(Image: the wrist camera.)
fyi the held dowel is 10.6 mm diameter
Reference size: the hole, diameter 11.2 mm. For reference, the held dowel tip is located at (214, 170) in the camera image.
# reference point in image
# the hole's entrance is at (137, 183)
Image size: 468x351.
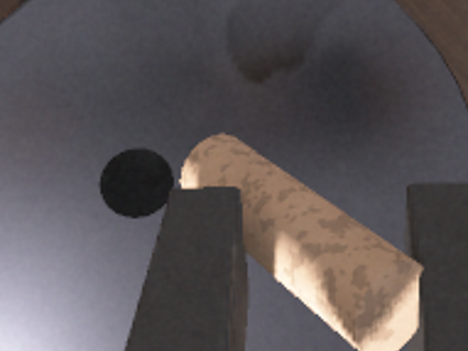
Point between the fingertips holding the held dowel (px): (324, 242)
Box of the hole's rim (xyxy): [99, 148, 173, 218]
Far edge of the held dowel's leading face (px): (212, 206)
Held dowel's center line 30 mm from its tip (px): (350, 275)
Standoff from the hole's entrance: 13.2 mm
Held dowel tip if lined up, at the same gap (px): (131, 224)
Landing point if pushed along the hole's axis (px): (211, 135)
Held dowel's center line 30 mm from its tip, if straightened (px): (225, 290)
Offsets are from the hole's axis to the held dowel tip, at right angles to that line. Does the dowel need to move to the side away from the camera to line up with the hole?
Yes
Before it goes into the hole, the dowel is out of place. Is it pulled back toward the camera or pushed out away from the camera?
Pulled back
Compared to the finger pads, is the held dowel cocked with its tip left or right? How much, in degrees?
Left, 37 degrees
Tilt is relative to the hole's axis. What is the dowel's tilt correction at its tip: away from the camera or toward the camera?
The tip needs 3° away from the camera.
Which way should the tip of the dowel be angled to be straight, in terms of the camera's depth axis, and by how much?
Away from the camera, 3°
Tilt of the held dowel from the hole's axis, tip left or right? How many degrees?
Left, 28 degrees
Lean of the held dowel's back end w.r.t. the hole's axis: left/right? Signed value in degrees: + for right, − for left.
28
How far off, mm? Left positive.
-11.1 mm
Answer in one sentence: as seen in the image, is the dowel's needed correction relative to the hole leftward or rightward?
Its needed correction is leftward.
